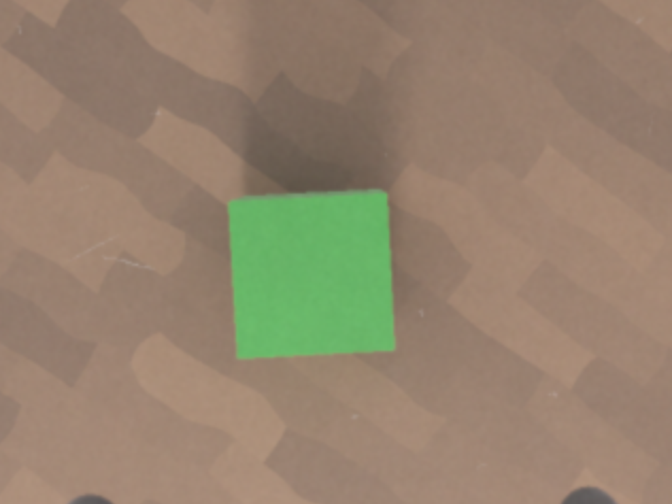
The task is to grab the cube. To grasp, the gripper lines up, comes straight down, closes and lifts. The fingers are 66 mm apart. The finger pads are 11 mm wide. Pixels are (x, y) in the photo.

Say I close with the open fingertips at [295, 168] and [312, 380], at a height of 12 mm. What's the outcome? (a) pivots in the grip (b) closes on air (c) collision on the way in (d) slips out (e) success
e
